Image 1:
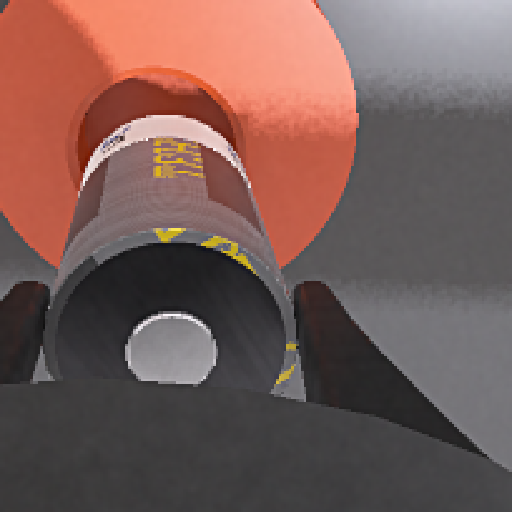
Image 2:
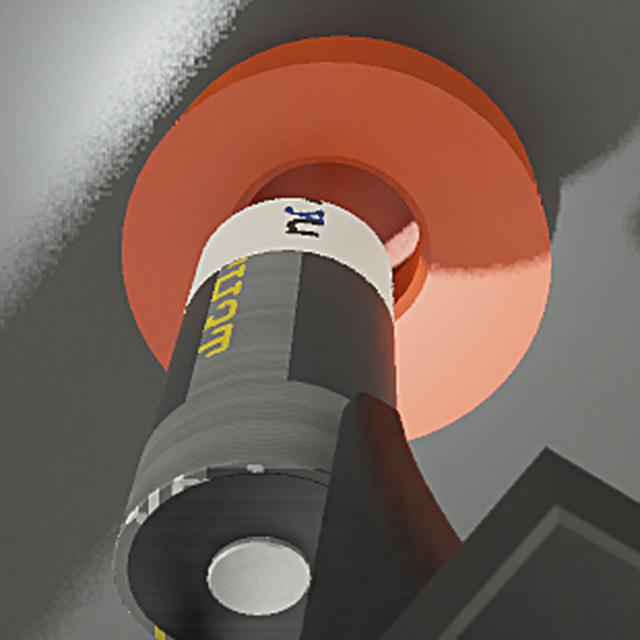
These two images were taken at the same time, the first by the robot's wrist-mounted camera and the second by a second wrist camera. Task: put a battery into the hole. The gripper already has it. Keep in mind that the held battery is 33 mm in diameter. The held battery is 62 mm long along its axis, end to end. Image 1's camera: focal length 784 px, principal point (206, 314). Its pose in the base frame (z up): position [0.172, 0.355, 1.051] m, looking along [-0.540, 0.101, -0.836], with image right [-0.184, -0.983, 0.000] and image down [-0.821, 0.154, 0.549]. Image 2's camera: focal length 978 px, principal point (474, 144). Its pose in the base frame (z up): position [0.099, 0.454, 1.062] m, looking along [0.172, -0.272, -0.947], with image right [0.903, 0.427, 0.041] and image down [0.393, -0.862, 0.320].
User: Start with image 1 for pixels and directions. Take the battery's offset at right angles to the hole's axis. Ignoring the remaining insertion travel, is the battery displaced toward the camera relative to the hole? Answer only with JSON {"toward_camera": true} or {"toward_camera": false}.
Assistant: {"toward_camera": false}
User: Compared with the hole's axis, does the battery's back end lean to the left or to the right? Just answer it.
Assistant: right
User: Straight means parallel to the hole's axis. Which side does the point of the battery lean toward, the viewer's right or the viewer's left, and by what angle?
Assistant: The viewer's left, 2°
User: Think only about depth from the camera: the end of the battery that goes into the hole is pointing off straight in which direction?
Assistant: Away from the camera
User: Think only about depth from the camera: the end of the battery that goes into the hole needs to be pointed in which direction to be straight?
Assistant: Toward the camera
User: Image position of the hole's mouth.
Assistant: (156, 157)
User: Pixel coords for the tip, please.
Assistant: (165, 198)
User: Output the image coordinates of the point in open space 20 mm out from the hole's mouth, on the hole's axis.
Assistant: (150, 198)
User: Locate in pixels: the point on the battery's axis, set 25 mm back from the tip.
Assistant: (167, 245)
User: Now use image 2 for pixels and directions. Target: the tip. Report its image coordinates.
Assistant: (296, 281)
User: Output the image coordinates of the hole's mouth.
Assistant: (328, 251)
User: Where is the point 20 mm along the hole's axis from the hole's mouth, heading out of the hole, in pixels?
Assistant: (316, 303)
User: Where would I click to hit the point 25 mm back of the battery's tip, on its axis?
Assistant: (284, 374)
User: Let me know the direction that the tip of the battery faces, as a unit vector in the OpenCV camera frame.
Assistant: [-0.10, -0.42, 0.90]
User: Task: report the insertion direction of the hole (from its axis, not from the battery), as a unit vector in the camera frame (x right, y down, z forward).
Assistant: [-0.04, -0.32, 0.95]
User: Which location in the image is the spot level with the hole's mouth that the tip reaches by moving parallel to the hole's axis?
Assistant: (305, 251)
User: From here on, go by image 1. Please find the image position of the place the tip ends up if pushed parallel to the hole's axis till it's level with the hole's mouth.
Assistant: (168, 173)
